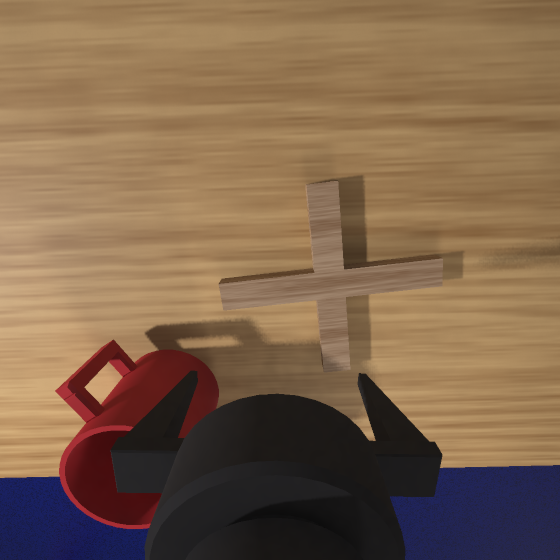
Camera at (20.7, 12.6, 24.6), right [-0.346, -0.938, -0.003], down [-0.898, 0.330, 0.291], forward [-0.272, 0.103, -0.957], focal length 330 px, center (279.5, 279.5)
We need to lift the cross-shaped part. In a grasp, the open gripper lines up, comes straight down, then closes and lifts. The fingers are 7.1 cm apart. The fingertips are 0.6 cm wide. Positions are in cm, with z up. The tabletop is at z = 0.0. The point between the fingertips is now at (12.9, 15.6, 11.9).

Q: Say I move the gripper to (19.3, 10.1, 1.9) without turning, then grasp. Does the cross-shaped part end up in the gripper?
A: No.

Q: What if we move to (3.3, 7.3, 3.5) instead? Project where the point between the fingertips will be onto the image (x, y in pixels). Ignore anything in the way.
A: (429, 384)

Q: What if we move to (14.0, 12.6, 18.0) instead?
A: (372, 443)
